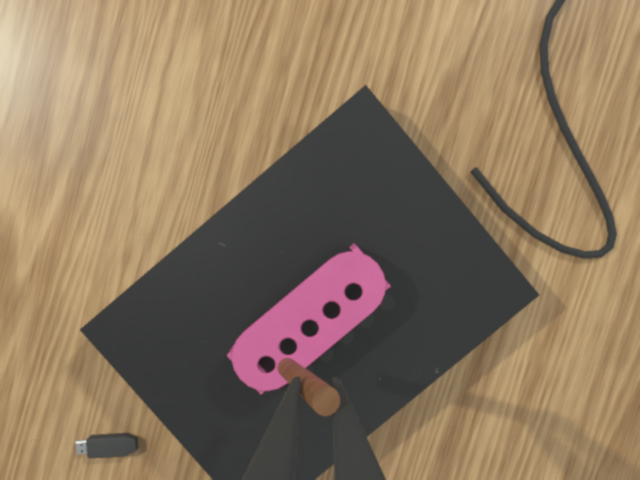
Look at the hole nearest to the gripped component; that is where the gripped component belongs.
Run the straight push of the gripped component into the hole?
No. Swing the gripped component's back end 10° left and 12° away from the camera, pivoting on its tip. Shift the gripped component 1.5 mm left. Then push it straight in.
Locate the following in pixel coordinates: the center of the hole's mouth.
[288, 347]
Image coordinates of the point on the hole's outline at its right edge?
[297, 348]
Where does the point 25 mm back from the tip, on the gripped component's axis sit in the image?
[298, 377]
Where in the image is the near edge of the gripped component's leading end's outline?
[288, 357]
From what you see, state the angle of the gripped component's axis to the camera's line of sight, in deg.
12
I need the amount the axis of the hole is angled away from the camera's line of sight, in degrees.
16
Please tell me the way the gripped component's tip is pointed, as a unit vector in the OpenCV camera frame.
[-0.22, 0.11, 0.97]
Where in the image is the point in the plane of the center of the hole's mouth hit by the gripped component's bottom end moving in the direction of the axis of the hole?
[291, 348]
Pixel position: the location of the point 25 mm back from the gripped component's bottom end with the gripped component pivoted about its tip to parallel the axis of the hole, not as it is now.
[282, 389]
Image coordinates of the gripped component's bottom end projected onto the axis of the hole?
[283, 366]
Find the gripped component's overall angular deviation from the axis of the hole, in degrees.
16
